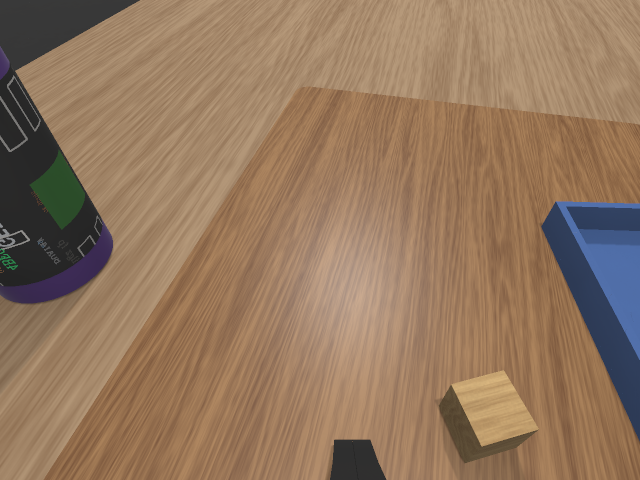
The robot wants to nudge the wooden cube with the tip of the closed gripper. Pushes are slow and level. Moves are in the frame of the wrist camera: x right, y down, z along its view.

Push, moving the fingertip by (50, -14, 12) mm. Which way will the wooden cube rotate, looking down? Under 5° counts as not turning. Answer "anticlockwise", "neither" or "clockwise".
clockwise
